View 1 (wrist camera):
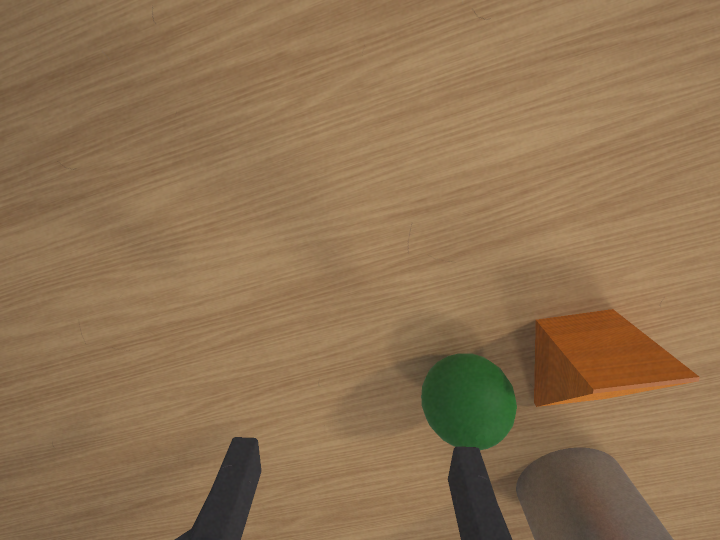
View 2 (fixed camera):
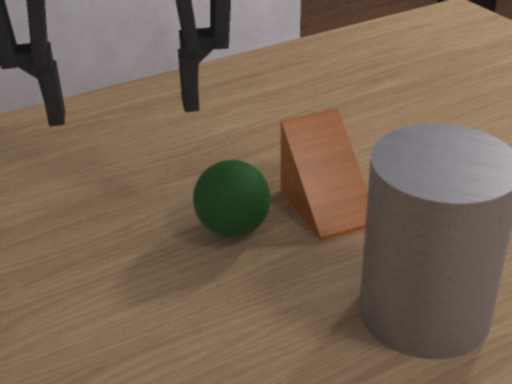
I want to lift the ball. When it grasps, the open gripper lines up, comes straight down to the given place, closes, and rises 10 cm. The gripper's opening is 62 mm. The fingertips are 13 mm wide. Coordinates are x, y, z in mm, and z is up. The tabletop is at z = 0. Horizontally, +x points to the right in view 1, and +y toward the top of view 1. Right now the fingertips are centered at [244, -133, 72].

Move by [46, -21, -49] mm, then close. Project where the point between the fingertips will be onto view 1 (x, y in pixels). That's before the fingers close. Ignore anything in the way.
[456, 400]

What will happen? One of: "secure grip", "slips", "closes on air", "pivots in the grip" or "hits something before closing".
secure grip

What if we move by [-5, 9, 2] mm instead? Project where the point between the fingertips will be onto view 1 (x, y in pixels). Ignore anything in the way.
[337, 444]

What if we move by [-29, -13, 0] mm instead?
[269, 484]
